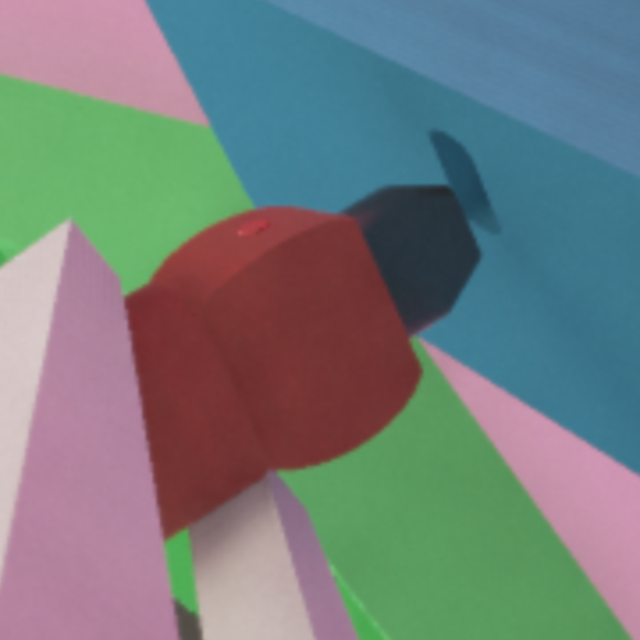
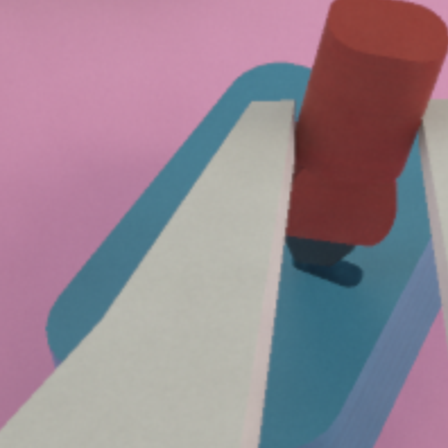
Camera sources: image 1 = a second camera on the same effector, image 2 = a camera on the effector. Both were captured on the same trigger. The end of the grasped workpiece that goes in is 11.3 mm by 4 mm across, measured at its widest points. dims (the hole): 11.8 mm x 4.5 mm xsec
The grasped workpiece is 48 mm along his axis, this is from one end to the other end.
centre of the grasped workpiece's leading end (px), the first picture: (460, 222)
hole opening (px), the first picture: (465, 182)
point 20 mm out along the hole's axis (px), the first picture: (288, 360)
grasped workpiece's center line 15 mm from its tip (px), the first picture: (306, 317)
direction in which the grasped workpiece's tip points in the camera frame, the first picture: [0.85, -0.44, 0.30]
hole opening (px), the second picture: (327, 267)
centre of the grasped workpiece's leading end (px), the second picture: (313, 258)
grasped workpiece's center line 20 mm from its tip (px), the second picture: (342, 170)
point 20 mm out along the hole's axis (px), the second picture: (323, 178)
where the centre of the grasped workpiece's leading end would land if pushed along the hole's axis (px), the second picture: (313, 267)
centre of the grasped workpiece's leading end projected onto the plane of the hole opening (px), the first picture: (480, 202)

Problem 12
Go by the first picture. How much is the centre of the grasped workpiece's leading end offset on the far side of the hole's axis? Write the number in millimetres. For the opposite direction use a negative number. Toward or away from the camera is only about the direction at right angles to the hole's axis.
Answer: 1

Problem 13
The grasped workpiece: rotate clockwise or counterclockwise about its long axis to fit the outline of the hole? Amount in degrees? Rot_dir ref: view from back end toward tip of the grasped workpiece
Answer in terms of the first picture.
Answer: 26° clockwise

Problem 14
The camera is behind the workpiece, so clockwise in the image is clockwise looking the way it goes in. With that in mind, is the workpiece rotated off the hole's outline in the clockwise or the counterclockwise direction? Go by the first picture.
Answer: It's rotated off in the counterclockwise direction.

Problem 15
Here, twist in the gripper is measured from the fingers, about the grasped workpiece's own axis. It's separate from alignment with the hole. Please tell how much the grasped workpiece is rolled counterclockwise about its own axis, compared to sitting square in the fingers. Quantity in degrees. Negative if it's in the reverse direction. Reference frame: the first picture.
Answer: 0

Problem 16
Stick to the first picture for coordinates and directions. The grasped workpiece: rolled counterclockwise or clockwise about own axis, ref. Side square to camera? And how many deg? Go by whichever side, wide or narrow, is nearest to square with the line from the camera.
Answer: 21° clockwise

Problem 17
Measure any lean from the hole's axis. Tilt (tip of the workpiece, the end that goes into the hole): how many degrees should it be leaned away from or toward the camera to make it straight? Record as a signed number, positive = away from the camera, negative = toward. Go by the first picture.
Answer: -6°

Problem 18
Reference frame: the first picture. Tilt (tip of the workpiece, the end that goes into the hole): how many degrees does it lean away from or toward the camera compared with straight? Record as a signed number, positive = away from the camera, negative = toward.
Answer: 6°
